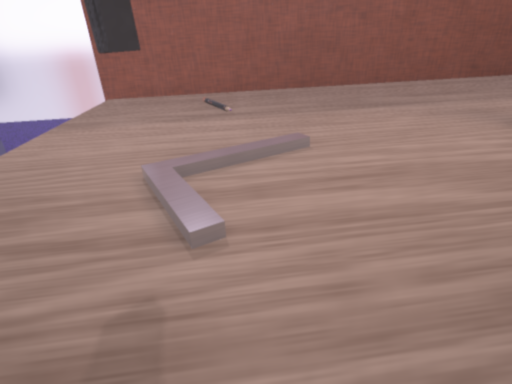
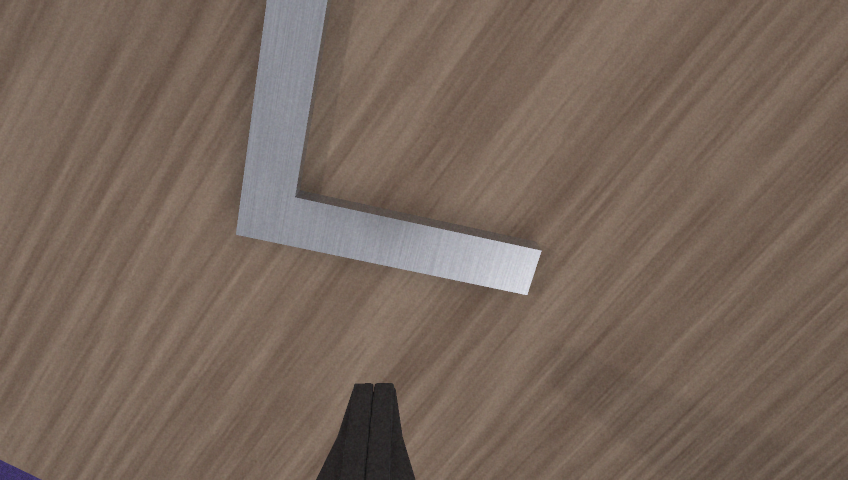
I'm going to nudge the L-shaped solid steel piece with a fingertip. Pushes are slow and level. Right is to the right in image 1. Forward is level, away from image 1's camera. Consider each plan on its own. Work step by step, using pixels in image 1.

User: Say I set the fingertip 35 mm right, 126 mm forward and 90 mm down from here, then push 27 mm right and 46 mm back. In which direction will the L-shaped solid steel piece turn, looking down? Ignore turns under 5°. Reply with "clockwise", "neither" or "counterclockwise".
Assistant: Center of mass: [217, 168]
Path: [223, 143] to [248, 157]
Looking along the push, its line passes 34 mm left of the center of mass.
Pushing on the left turns it clockwise.
Answer: clockwise

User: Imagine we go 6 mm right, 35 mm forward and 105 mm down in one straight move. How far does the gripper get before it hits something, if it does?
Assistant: Path of the gripper's tip: [119, 51] to [178, 197]
Height above the table: 95 mm to -10 mm
After 90 mm, a finger hits the L-shaped solid steel piece at [158, 181].
Answer: About 90 mm

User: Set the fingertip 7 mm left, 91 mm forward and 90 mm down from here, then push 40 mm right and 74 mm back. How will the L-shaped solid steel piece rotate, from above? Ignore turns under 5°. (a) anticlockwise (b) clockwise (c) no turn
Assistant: Center of mass: [217, 168]
Path: [175, 156] to [207, 189]
Looking along the push, its line passes 21 mm right of the center of mass.
Pushing on the right turns it counterclockwise.
Answer: a
